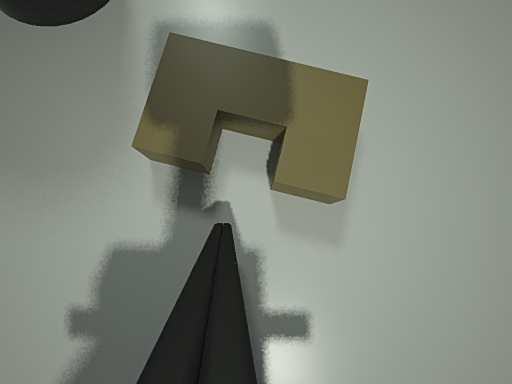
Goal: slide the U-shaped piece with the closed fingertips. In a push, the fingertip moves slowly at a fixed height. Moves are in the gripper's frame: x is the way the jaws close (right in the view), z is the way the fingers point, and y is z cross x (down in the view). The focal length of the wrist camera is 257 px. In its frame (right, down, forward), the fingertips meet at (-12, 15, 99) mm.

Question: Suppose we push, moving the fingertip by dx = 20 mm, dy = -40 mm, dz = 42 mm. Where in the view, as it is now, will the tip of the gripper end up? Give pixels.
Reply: (276, 92)

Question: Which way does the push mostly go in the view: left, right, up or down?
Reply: up

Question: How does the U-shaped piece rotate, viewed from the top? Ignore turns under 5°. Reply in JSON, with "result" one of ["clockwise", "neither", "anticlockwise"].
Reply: {"result": "anticlockwise"}
